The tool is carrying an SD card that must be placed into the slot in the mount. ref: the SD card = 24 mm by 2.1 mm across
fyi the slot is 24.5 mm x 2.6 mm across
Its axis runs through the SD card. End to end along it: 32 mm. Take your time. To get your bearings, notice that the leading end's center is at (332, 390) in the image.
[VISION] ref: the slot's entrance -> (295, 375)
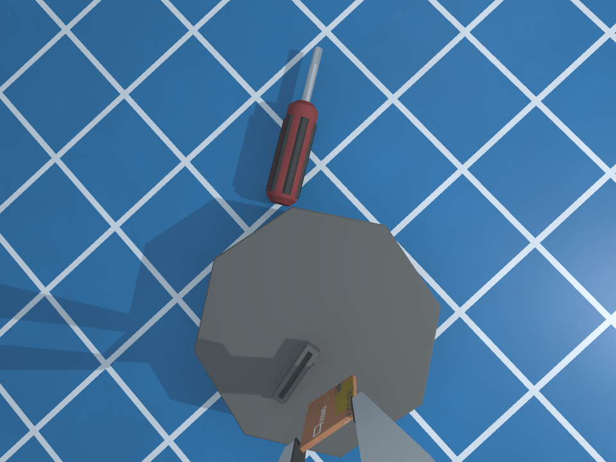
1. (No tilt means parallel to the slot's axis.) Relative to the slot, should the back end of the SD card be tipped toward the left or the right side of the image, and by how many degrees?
Toward the right side, 2.5 degrees
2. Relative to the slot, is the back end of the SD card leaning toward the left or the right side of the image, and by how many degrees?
Toward the left side, 2.5 degrees
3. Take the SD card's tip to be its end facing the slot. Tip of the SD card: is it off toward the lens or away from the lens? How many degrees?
Toward the lens, 5.2°
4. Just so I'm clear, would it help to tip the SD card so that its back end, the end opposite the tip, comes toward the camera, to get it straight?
Yes
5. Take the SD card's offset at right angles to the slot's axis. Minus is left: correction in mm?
-17.0 mm
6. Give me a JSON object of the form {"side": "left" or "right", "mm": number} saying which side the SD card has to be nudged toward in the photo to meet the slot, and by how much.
{"side": "left", "mm": 17.0}
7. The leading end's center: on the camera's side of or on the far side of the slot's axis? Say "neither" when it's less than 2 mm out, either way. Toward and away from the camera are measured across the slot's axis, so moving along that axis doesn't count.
far side
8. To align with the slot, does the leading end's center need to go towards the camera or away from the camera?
towards
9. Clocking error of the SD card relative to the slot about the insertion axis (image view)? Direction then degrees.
CW 19.4 deg
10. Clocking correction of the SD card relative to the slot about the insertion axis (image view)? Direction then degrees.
CCW 19.4 deg
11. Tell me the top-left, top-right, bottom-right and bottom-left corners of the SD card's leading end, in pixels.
(308, 404), (353, 373), (356, 377), (311, 408)
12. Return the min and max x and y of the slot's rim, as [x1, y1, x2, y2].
[277, 350, 313, 399]
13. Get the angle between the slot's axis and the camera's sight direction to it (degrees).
18.7
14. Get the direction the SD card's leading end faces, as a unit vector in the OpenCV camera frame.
[0.11, -0.03, 0.99]
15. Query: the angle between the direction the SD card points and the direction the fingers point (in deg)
5.7
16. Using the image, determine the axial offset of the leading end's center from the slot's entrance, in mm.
3.9
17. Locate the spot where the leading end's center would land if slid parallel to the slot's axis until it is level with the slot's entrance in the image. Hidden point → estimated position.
(332, 387)
